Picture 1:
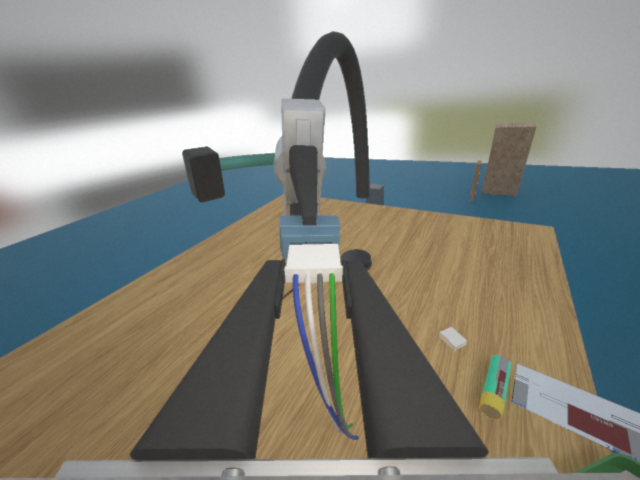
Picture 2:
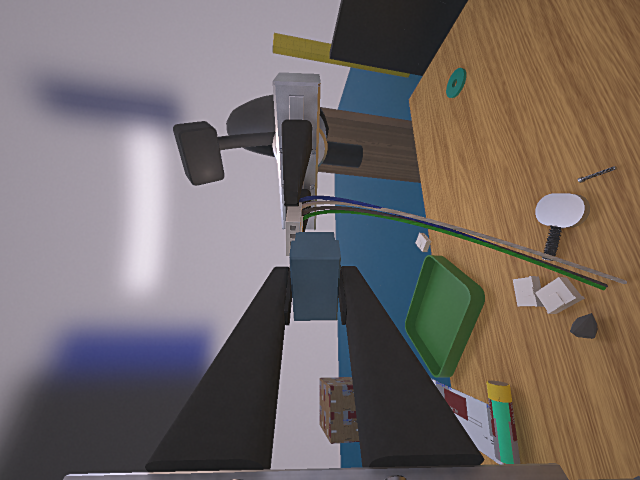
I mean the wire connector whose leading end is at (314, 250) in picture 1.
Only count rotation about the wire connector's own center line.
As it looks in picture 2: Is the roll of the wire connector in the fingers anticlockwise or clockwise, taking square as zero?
clockwise
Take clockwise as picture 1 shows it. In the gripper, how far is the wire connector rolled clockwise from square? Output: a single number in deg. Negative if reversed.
-2.4
